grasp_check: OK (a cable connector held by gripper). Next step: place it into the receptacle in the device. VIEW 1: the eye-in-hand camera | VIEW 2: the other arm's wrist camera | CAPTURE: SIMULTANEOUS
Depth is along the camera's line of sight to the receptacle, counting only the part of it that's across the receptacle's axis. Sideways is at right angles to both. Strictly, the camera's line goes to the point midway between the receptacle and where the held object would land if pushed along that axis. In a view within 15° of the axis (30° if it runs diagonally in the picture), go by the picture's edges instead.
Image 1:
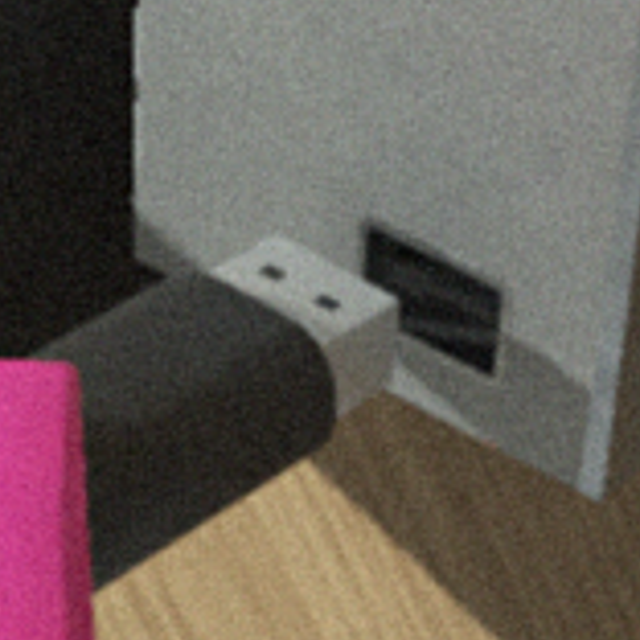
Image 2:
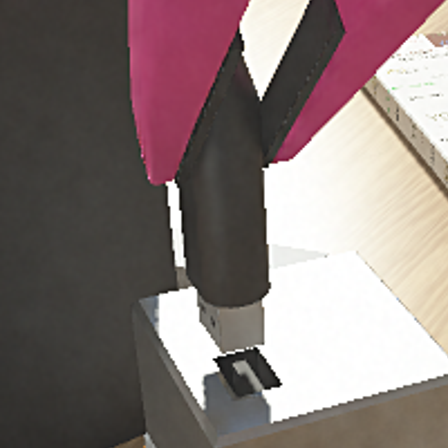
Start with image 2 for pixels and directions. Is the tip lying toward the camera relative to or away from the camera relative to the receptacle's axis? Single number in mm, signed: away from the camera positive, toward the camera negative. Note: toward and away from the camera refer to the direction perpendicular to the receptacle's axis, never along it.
4

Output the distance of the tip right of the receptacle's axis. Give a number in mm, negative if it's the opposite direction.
-2

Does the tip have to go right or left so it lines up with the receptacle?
Right

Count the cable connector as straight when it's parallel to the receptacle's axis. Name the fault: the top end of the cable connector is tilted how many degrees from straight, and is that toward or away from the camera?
2.7 degrees away from the camera

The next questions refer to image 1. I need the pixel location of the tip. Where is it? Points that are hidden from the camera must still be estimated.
(336, 307)

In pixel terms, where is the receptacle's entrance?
(430, 300)

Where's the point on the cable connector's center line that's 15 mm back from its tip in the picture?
(178, 401)

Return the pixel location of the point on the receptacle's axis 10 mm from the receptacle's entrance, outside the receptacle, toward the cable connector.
(335, 367)

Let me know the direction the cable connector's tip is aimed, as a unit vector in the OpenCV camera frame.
[0.71, -0.37, 0.59]

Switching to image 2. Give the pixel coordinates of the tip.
(232, 333)

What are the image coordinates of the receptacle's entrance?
(247, 372)

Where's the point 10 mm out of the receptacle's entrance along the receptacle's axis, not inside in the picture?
(243, 314)

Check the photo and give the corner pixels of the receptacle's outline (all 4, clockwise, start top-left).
(212, 358), (257, 346), (284, 385), (237, 398)

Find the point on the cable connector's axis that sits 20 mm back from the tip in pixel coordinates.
(222, 208)

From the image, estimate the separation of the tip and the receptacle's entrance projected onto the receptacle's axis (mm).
4

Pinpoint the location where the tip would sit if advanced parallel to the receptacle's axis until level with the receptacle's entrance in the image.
(234, 356)

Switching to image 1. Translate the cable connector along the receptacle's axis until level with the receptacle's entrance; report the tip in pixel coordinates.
(375, 280)

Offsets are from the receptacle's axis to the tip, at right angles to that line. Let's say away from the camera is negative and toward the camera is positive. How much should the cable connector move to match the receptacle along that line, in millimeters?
+3 mm

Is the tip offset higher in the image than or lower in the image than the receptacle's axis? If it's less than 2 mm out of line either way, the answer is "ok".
Higher

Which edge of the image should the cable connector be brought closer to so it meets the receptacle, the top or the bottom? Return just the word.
bottom
